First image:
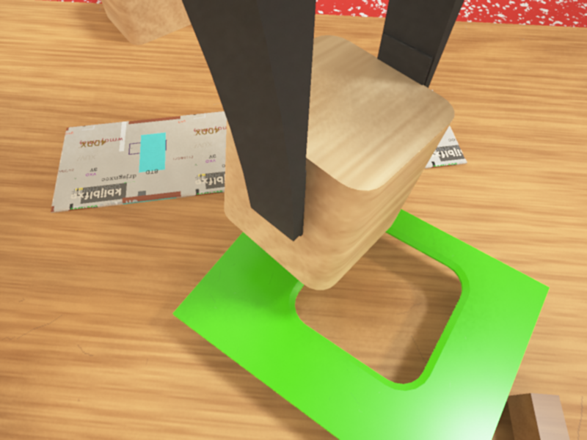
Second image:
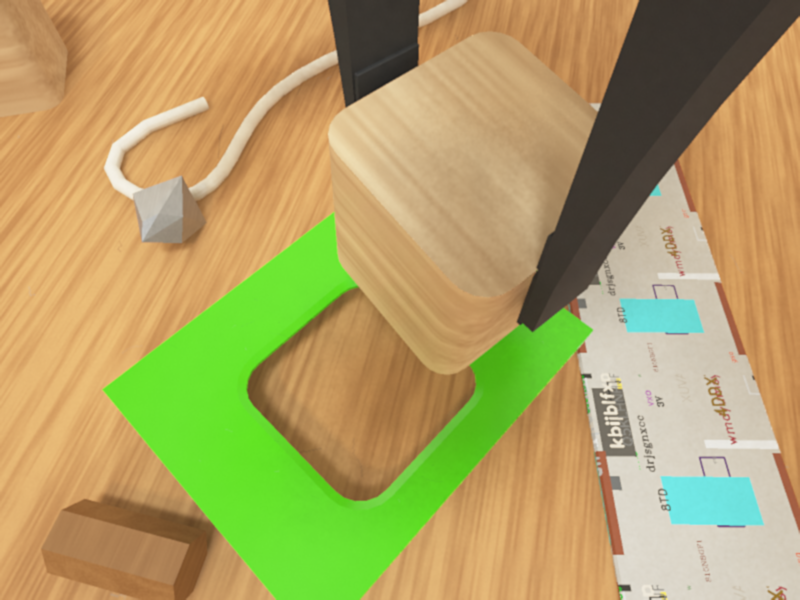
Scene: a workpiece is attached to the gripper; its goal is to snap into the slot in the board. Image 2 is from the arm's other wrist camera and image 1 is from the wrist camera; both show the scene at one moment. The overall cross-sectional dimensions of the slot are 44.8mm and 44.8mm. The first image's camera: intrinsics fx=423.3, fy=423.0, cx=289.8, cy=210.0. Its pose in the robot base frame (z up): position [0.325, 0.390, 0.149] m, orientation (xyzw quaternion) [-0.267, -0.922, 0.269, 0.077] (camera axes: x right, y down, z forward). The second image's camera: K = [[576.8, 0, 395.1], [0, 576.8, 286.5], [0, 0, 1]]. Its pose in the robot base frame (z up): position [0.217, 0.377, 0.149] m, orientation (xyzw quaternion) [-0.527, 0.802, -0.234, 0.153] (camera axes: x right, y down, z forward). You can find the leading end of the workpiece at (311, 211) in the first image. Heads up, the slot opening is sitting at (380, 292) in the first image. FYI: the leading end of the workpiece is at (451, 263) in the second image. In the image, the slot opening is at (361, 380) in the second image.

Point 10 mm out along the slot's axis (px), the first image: (386, 280)
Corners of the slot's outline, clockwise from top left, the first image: (355, 212), (471, 276), (412, 395), (285, 309)
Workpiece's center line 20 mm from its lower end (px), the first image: (324, 167)
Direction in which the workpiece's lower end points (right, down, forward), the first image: [-0.14, 0.60, 0.79]
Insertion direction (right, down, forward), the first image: [0.00, 0.54, 0.84]
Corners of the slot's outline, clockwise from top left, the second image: (231, 383), (362, 272), (490, 377), (360, 516)
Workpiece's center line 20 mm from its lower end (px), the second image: (466, 219)
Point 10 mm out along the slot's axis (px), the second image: (359, 362)
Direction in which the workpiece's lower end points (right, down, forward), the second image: [-0.05, 0.40, 0.91]
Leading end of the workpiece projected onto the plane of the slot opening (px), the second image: (445, 310)
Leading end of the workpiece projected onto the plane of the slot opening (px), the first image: (308, 244)
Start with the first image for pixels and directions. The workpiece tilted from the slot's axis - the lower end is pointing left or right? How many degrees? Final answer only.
6.5 degrees left
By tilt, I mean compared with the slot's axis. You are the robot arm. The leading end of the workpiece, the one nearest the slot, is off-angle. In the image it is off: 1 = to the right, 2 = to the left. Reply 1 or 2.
2
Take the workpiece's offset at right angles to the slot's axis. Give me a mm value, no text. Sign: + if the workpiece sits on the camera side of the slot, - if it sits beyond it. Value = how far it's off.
-10.9
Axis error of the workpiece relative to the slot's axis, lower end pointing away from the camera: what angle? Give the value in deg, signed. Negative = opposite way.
-6.6
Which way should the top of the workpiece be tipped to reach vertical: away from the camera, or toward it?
toward
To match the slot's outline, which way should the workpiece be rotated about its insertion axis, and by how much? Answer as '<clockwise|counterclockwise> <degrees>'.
counterclockwise 7.5
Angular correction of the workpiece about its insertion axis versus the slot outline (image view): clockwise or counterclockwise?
counterclockwise
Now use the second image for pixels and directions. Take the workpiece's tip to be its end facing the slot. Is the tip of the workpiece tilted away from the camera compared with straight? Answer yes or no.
yes
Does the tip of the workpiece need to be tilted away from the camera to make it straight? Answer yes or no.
no
